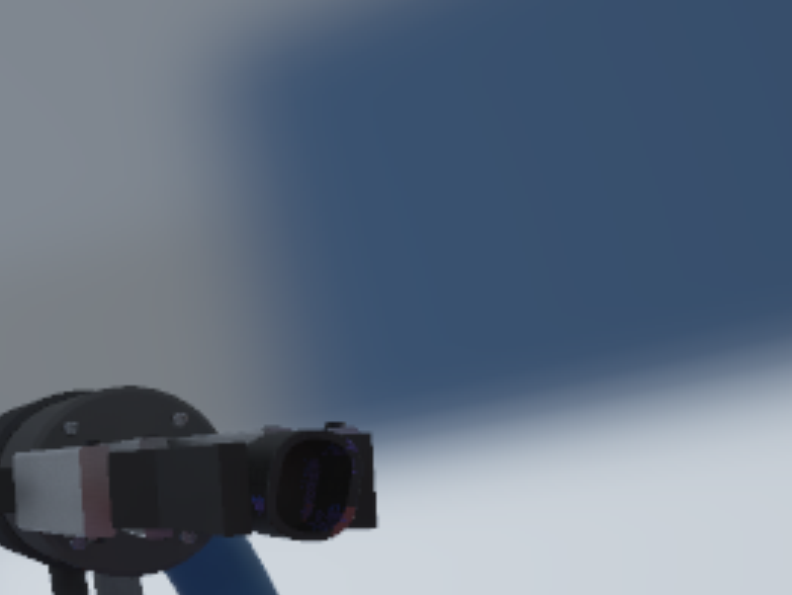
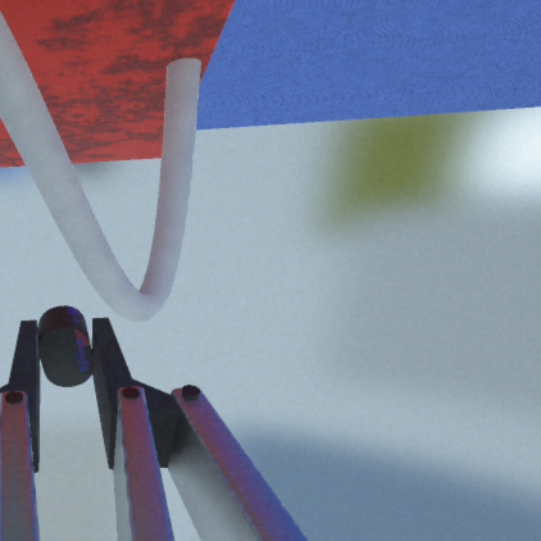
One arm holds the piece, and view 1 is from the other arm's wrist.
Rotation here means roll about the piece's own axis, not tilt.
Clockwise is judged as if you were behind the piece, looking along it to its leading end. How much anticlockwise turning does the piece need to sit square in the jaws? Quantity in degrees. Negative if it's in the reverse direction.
-12
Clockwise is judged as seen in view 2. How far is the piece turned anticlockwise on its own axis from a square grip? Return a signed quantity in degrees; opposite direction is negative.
12
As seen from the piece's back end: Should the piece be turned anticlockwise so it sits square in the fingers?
no
